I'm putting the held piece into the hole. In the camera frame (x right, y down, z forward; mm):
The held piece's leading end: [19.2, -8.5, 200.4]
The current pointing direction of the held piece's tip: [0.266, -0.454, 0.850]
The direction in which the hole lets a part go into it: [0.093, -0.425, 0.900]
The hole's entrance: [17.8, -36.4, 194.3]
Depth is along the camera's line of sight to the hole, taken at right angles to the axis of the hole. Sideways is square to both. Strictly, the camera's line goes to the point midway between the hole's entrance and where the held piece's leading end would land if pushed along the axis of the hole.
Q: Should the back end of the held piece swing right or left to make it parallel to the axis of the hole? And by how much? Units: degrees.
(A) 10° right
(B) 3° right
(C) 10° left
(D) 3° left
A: A

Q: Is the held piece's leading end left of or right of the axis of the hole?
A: Right

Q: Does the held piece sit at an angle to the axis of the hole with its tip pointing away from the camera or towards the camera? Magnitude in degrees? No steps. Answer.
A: Towards, 3°

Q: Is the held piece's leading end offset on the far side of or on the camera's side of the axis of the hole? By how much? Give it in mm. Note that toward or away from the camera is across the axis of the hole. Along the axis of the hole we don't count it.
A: Far side, 28 mm
